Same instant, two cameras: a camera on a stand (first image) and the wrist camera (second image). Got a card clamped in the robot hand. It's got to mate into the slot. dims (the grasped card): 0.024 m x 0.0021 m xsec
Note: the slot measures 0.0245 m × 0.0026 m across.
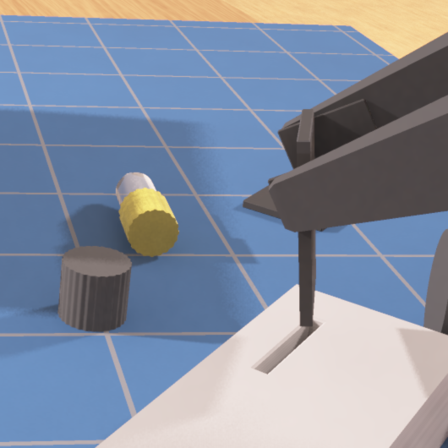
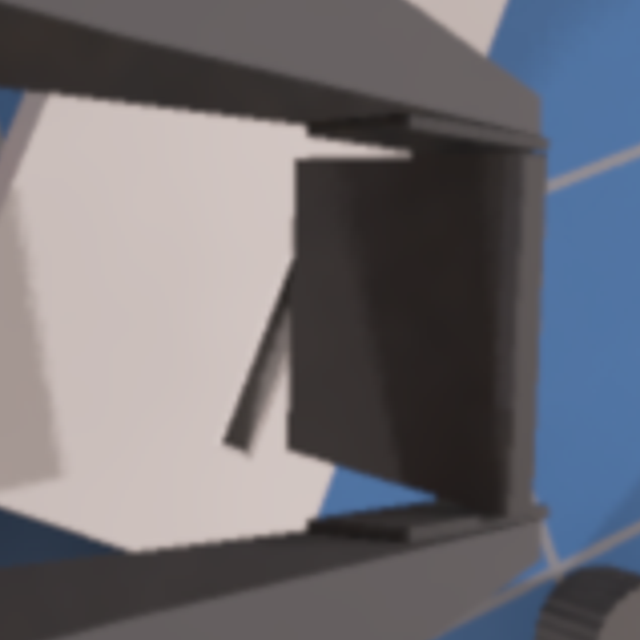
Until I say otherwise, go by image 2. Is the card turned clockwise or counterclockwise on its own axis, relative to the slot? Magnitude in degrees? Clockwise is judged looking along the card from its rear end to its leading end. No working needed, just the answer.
counterclockwise, 22°
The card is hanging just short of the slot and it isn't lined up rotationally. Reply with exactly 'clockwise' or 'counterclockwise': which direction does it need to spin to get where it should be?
clockwise
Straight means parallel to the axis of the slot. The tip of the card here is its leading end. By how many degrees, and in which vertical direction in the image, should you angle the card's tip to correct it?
5° down
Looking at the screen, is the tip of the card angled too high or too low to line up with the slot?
Too high
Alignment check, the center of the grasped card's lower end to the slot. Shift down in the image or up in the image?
down
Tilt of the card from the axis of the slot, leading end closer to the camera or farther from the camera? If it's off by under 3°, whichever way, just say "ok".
closer
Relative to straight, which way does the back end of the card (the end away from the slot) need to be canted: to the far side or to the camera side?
Camera side
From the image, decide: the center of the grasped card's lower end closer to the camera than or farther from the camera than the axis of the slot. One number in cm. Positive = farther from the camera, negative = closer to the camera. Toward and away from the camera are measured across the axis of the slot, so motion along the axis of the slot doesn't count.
-0.17
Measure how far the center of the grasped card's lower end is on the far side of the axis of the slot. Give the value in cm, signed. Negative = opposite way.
-0.17
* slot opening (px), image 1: x=290, y=343
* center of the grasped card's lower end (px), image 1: x=308, y=300
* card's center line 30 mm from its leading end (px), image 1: x=305, y=135
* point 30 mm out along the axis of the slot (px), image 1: x=316, y=191
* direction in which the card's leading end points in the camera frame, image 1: [0.08, 0.95, 0.29]
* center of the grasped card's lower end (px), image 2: x=300, y=304
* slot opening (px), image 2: x=284, y=318
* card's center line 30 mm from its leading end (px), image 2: x=511, y=335
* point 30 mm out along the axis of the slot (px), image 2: x=414, y=315
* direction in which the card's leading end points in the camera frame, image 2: [-0.56, -0.08, 0.82]
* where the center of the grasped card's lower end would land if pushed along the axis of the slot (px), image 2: x=265, y=306
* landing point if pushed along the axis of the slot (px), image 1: x=300, y=347
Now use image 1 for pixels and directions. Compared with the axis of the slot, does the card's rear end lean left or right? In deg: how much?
left, 10°
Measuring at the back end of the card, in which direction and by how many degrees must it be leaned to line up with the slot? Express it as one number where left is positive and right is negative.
-10°
